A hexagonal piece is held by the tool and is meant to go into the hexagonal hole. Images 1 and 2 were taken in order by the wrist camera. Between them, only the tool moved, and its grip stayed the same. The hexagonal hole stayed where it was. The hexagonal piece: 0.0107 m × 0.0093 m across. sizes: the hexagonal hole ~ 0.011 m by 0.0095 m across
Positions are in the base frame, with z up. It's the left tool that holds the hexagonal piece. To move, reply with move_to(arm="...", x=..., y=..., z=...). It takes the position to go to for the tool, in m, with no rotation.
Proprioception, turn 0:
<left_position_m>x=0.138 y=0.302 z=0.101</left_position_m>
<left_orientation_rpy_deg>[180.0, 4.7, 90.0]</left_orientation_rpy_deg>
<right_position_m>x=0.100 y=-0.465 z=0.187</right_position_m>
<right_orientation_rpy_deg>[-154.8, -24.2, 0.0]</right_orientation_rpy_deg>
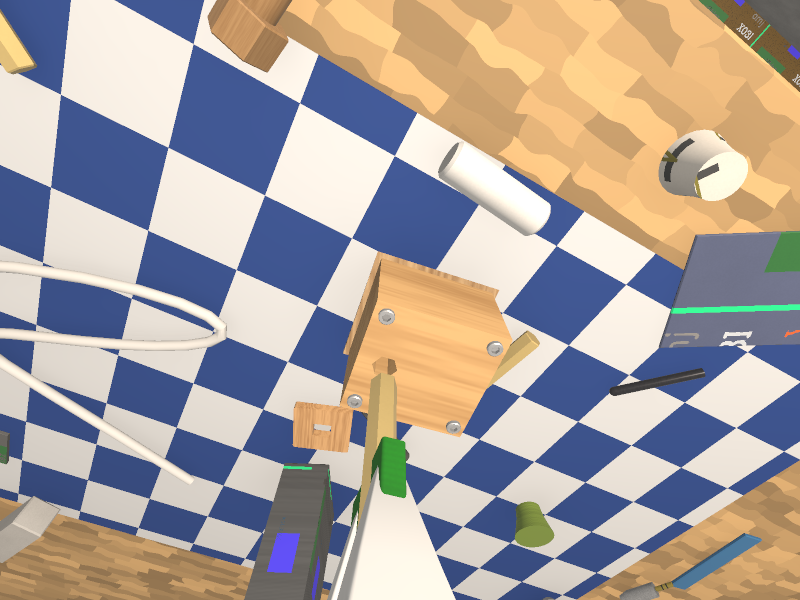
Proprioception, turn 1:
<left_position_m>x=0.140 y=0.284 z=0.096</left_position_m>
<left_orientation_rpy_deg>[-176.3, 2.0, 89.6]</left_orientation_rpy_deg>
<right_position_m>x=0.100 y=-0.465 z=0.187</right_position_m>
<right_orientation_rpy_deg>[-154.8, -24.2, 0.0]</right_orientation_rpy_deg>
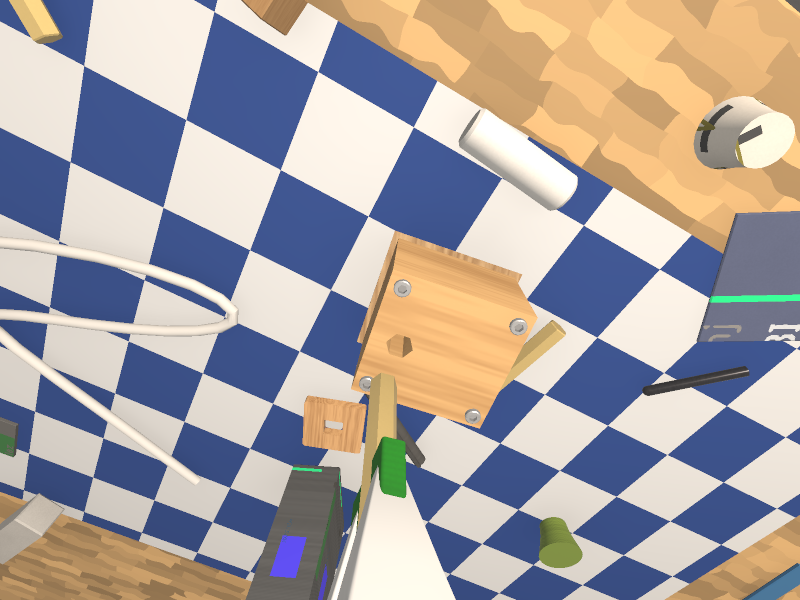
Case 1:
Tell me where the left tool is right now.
x=0.140 y=0.284 z=0.096
